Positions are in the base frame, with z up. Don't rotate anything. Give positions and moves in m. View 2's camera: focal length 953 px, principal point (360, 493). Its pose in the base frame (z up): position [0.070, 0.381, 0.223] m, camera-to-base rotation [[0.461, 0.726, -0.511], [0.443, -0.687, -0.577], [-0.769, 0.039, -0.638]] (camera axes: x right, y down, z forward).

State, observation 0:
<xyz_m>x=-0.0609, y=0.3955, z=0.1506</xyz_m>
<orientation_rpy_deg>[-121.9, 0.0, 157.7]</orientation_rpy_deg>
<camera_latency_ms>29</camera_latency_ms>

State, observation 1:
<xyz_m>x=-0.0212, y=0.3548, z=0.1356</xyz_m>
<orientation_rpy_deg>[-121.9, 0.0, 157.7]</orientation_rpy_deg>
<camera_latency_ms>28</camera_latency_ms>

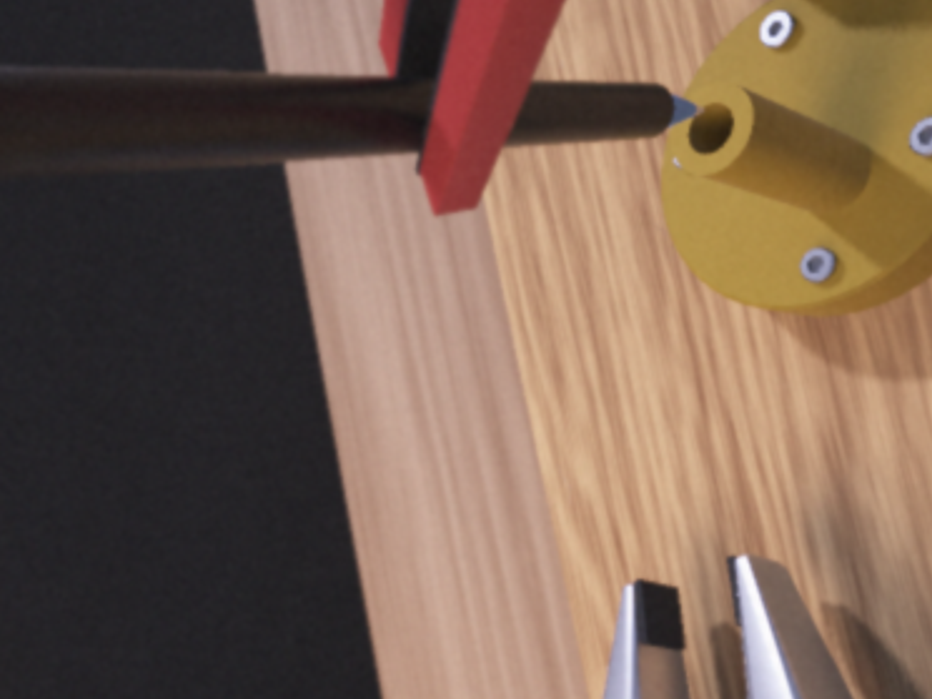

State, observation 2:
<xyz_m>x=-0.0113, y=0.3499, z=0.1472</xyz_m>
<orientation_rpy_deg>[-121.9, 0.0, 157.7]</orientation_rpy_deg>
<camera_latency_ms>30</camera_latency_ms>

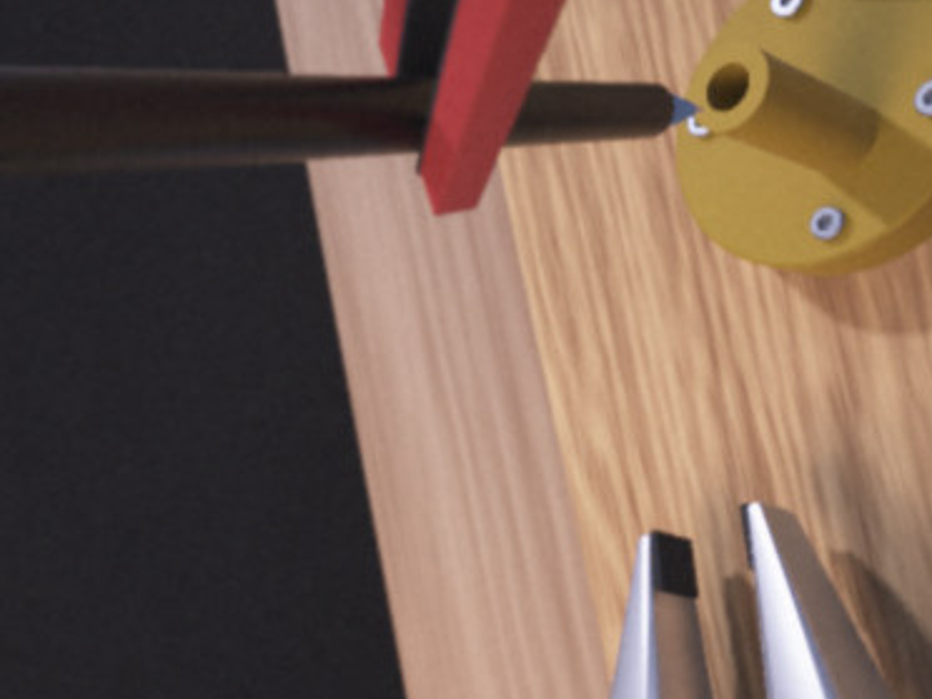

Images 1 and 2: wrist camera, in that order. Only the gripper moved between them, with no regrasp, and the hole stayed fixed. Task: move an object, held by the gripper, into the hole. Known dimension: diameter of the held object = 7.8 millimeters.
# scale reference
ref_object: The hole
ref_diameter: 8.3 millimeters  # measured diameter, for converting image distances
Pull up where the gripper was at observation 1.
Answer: x=-0.0212, y=0.3548, z=0.1356
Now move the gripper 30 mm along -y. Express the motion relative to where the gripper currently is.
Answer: x=0.0000, y=-0.0300, z=0.0000
